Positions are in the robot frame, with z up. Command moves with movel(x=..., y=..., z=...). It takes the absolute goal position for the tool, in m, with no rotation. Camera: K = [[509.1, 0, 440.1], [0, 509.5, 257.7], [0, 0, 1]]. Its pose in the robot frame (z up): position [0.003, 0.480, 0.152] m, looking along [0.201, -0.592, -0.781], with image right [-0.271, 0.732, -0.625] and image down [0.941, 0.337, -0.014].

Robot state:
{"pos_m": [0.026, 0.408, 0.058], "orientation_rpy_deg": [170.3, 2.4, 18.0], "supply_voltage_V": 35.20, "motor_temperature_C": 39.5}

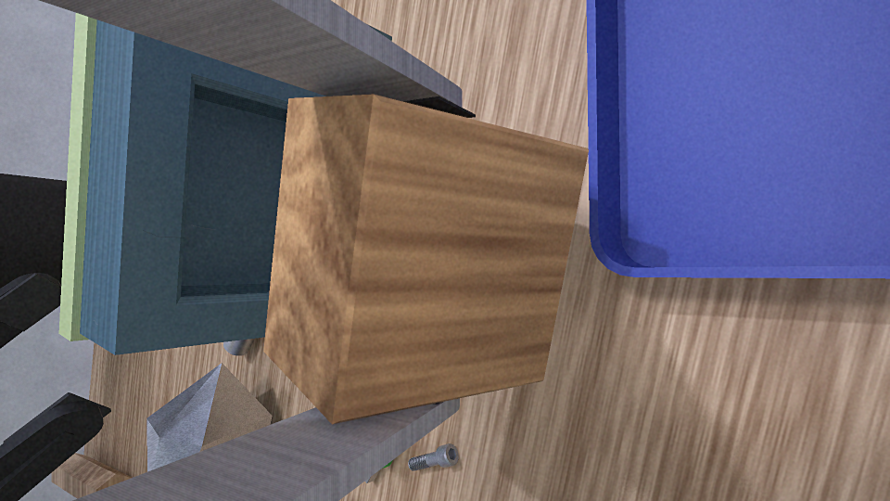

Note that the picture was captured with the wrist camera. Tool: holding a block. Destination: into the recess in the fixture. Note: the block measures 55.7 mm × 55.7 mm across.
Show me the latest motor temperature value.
39.5 C
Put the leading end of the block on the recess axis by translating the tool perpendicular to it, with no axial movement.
movel(x=0.020, y=0.407, z=0.056)
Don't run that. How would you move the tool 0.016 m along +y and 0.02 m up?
movel(x=0.026, y=0.424, z=0.078)
